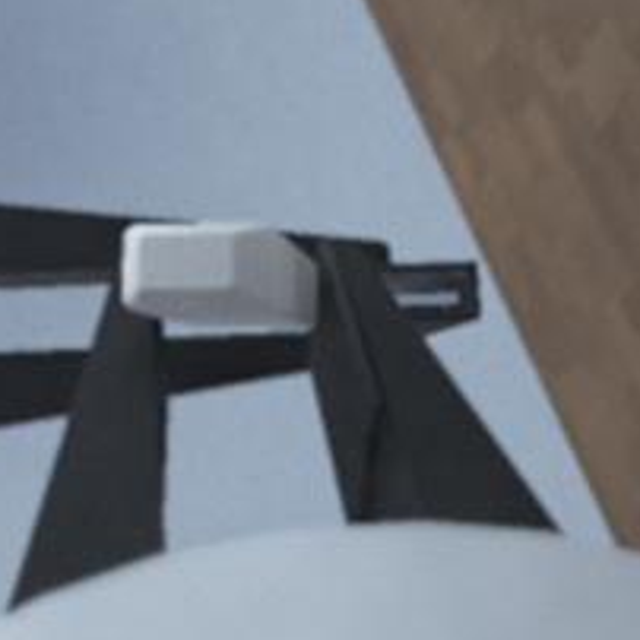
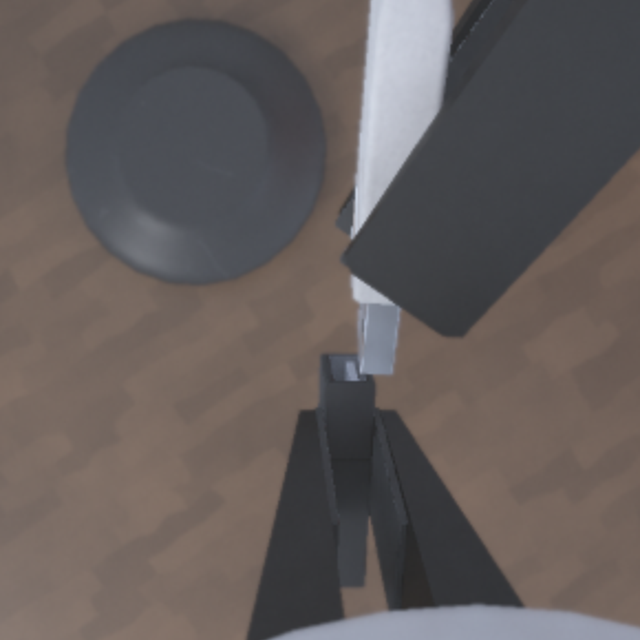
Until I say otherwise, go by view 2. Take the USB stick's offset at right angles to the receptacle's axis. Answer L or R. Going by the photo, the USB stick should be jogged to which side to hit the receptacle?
L
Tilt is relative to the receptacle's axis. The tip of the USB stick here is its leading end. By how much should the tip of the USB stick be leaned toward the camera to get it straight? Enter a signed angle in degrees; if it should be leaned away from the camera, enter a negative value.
15°
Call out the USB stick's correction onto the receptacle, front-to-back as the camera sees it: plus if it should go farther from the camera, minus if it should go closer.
+21.3 mm
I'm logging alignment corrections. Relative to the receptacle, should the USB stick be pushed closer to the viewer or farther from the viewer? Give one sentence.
It should be pushed farther from the viewer.
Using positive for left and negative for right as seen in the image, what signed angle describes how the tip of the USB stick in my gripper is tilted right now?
2°
